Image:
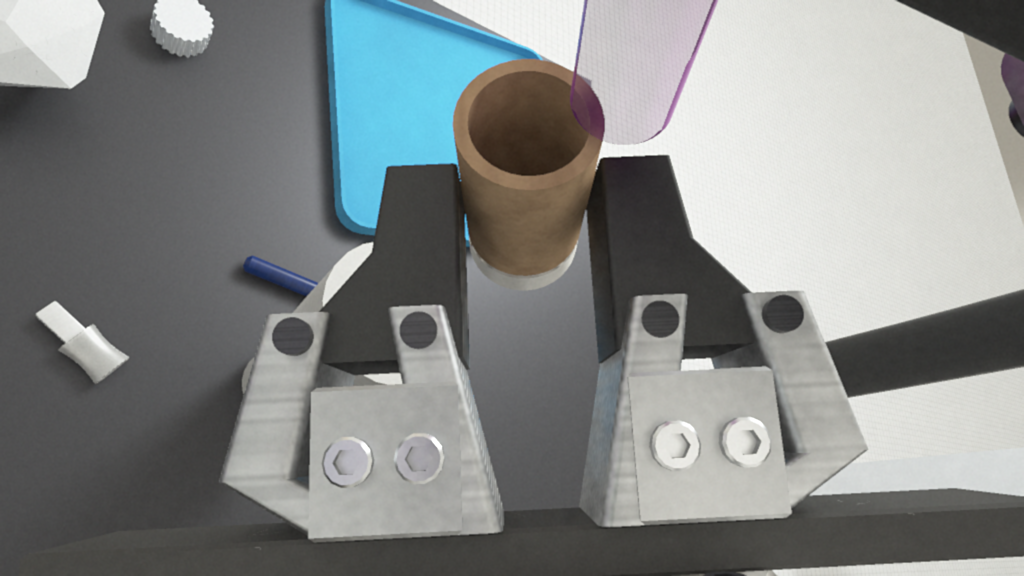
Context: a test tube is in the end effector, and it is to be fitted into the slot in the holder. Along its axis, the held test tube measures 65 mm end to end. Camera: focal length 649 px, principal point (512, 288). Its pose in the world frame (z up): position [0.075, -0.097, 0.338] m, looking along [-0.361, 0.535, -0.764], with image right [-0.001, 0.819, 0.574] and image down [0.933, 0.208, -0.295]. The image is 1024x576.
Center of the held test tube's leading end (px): (620, 105)
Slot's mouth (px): (528, 121)
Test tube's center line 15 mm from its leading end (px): (645, 15)
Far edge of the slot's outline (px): (538, 71)
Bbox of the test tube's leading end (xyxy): [574, 67, 667, 144]
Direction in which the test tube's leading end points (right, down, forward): [-0.01, 0.36, 0.93]
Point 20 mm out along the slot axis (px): (534, 3)
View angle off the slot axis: 34°
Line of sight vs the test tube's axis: 38°
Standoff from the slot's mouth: 1.3 mm
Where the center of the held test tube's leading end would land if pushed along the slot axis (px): (619, 111)
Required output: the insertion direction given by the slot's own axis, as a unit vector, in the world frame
[-0.03, 0.57, -0.82]
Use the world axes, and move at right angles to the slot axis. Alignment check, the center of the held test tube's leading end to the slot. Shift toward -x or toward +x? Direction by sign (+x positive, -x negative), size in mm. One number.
+1.6
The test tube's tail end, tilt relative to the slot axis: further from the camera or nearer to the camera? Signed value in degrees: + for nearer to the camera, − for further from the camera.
-2
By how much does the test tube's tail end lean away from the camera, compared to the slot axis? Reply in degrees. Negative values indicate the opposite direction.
+2
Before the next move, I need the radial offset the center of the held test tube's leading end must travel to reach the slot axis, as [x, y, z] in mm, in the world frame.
[1.6, -9.4, -6.6]
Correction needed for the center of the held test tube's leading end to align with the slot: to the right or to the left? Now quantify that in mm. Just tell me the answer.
Left, 11.0 mm
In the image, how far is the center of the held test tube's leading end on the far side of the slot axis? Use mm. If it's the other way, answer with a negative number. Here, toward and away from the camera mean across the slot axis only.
+3.5
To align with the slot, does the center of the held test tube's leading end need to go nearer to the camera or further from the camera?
Nearer
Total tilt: 2°
